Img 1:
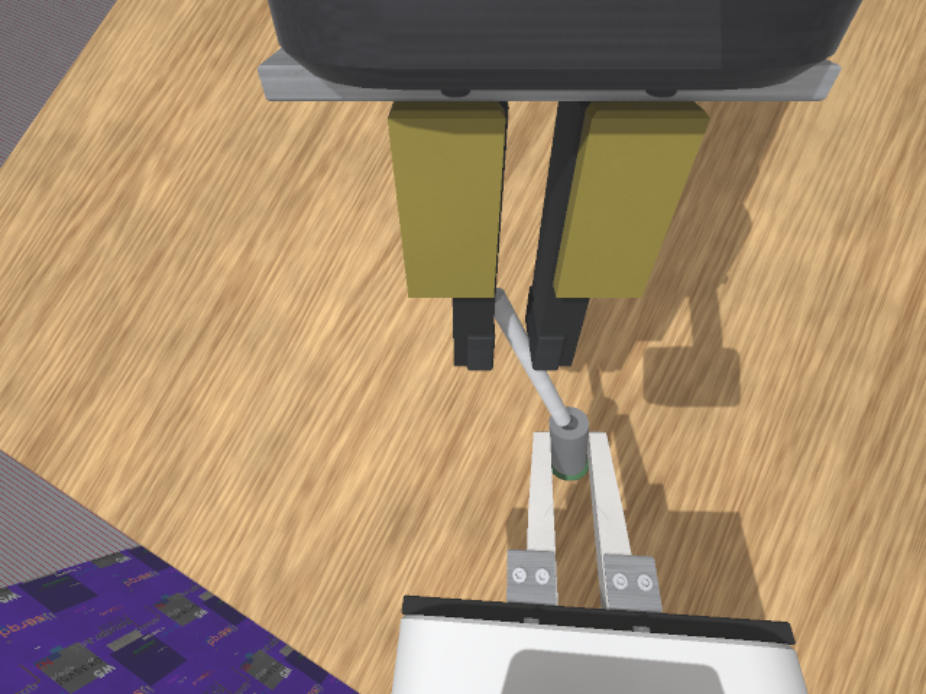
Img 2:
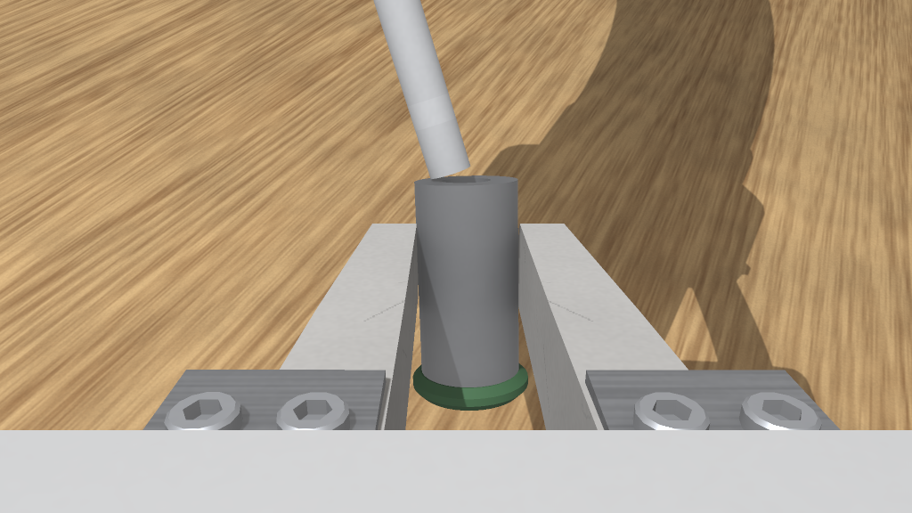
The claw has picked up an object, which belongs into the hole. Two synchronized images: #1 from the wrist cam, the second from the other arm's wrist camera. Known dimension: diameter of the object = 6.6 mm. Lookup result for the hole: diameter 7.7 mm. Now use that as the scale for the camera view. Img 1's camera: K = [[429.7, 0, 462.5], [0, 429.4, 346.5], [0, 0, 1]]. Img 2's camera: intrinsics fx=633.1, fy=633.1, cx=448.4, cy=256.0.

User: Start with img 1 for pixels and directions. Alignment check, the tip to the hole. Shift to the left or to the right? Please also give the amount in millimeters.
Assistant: right, 2.4 mm

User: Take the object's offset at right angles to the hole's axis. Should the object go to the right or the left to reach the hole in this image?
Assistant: The right

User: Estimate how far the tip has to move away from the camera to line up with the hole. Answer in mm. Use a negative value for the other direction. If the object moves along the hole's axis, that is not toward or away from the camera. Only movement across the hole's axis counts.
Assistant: -0.7

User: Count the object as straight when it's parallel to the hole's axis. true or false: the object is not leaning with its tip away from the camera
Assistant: false

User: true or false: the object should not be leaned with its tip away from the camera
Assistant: true

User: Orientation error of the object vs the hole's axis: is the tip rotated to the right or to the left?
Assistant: right

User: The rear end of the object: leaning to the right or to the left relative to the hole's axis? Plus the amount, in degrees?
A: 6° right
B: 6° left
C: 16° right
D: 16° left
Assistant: D
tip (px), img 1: [562, 419]
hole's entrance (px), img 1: [568, 422]
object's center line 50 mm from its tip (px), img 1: [521, 344]
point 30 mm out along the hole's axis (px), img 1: [569, 376]
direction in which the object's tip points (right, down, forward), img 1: [0.43, 0.62, 0.66]
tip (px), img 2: [450, 172]
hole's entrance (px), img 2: [465, 180]
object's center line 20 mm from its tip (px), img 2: [410, 43]
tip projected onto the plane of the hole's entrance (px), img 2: [450, 180]
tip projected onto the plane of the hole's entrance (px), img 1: [562, 420]

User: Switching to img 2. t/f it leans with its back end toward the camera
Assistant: true
